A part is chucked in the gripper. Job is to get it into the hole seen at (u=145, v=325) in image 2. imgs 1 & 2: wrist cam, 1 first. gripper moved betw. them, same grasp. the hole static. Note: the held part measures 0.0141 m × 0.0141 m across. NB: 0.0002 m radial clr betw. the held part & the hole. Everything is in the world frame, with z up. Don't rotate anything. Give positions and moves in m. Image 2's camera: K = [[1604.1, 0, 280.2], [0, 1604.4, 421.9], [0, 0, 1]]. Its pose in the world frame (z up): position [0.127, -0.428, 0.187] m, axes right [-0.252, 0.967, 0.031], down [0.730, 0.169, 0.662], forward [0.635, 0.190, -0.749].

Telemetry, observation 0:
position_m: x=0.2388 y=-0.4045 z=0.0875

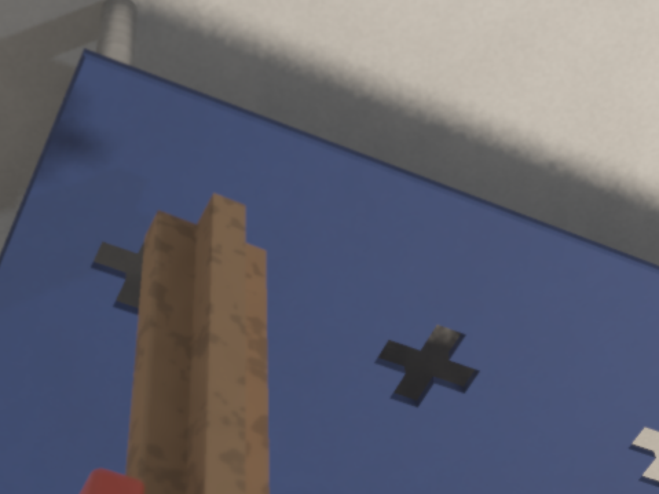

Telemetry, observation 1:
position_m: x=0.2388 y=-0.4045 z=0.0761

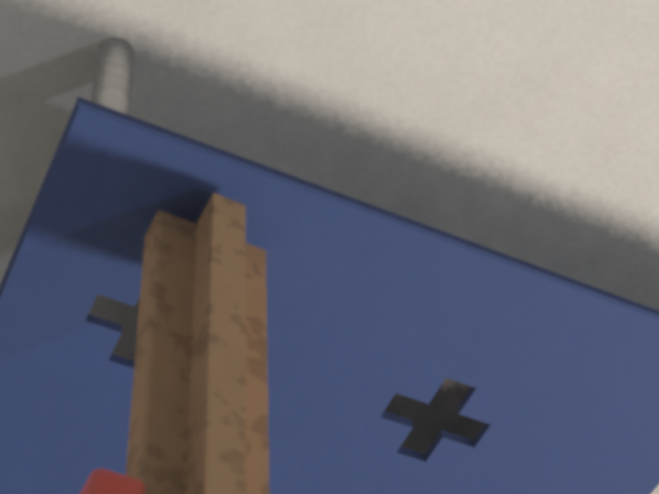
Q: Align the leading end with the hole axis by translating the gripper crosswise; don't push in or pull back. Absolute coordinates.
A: x=0.2545 y=-0.4089 z=0.0761
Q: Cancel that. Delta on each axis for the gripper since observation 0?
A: x=0.0000 y=0.0000 z=-0.0114
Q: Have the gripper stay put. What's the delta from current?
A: x=0.0000 y=0.0000 z=0.0000
